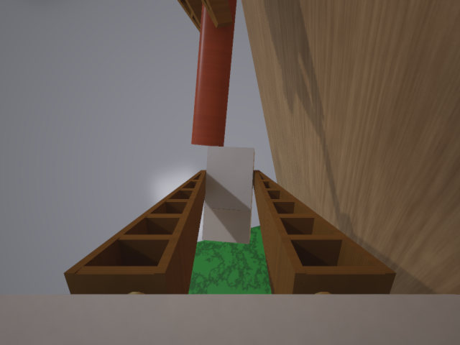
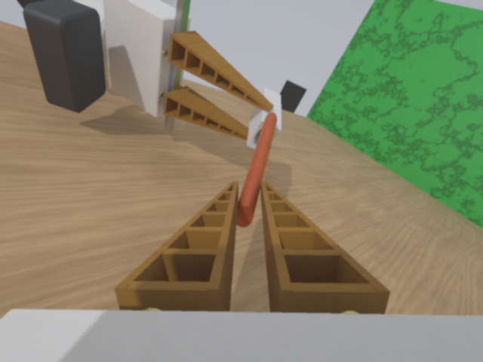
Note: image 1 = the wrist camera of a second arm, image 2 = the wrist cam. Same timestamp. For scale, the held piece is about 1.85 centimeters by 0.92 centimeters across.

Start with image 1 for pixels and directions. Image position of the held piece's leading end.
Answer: (207, 145)
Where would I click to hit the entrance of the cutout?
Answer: (232, 149)
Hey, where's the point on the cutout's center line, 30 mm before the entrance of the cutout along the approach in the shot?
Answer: (235, 97)
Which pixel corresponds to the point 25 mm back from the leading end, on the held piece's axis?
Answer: (211, 101)
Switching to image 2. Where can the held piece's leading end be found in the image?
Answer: (270, 123)
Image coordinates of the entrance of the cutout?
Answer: (263, 138)
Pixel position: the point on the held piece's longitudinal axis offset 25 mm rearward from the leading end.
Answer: (263, 145)
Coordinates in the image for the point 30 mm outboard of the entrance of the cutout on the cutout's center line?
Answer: (261, 165)
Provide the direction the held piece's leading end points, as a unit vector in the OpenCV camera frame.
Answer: [0.23, -0.71, 0.66]
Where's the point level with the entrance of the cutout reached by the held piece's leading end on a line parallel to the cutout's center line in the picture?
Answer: (270, 122)
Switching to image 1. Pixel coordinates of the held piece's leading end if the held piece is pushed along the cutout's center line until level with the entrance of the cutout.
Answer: (207, 147)
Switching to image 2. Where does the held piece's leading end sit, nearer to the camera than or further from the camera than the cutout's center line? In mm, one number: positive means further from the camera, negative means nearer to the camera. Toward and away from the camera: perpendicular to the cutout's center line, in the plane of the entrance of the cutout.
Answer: -13.6
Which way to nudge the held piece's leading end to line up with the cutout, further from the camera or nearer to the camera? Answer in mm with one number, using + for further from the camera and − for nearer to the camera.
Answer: 13.6
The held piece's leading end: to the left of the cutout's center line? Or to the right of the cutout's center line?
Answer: Right
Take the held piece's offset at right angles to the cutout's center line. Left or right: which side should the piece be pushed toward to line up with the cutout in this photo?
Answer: left
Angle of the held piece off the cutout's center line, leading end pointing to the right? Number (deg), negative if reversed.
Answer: 8
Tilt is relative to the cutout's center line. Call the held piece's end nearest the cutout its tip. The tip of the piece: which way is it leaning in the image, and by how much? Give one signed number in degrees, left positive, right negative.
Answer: -8°
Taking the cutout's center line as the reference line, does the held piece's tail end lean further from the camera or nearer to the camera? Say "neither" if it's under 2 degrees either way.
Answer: neither
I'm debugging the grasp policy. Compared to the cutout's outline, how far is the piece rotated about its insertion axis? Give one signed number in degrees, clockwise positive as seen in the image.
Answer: -16°
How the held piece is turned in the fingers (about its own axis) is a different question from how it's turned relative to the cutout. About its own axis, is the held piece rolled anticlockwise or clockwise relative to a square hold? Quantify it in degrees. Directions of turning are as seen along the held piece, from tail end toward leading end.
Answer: 10 degrees clockwise
